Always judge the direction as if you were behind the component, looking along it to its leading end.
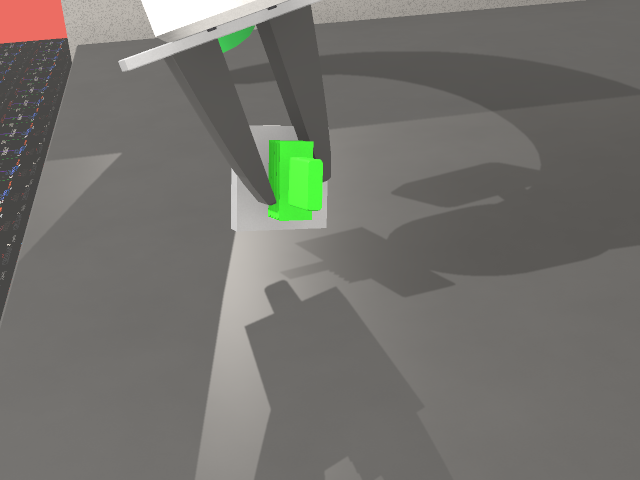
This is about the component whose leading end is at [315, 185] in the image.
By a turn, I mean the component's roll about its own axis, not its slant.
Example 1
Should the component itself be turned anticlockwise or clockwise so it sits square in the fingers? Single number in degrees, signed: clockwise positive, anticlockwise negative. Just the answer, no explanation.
22
